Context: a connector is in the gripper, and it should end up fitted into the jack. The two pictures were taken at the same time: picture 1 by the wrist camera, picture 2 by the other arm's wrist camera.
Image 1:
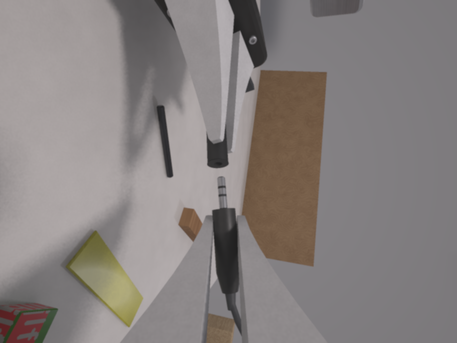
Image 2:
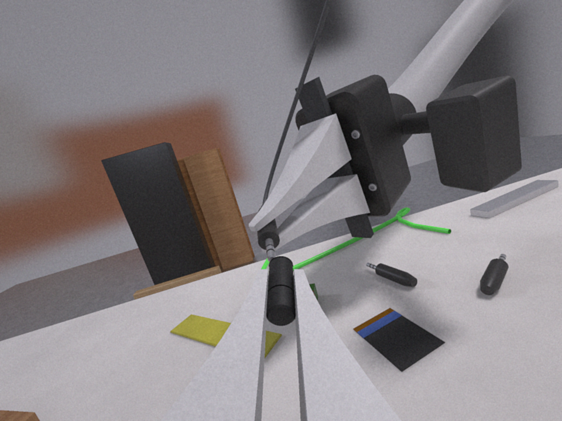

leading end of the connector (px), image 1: [221, 177]
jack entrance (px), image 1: [217, 163]
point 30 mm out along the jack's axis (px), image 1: [221, 236]
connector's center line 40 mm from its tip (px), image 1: [229, 277]
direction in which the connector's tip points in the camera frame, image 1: [-0.09, -0.96, 0.26]
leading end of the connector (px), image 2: [271, 259]
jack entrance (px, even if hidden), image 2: [280, 266]
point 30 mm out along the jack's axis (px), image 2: [280, 226]
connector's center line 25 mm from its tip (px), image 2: [267, 229]
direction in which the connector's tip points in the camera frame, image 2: [0.12, 0.42, -0.90]
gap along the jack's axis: 4.7 mm
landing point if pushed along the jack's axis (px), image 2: [271, 267]
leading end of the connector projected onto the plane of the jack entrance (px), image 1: [220, 167]
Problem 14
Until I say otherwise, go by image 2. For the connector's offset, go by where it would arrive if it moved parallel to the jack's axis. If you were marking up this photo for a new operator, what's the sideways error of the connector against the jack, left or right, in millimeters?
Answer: Left, 3.7 mm
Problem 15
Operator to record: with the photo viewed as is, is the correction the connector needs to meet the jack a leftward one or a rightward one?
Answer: Rightward
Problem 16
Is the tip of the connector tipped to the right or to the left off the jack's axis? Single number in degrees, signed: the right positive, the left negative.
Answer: 7.0
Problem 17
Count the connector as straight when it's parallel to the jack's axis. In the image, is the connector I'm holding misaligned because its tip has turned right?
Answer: Yes
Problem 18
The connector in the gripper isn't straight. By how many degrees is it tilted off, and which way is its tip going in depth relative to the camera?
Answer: 1.8°, tip toward the camera
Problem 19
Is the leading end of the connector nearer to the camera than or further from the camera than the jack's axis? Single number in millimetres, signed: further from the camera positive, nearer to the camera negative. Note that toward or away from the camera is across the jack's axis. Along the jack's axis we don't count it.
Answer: 0.6
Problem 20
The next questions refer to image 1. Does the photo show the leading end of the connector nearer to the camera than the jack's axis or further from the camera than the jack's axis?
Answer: further
